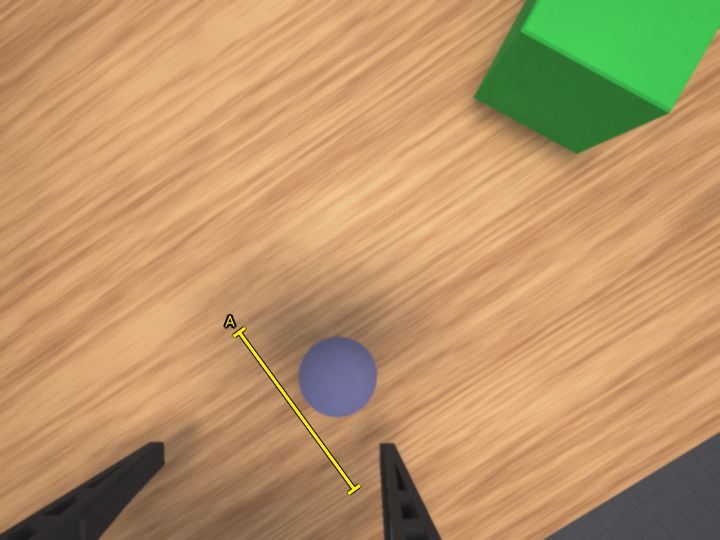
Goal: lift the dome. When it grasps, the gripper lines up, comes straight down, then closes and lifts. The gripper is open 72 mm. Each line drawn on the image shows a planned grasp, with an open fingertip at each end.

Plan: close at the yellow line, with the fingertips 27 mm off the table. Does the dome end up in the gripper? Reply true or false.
false
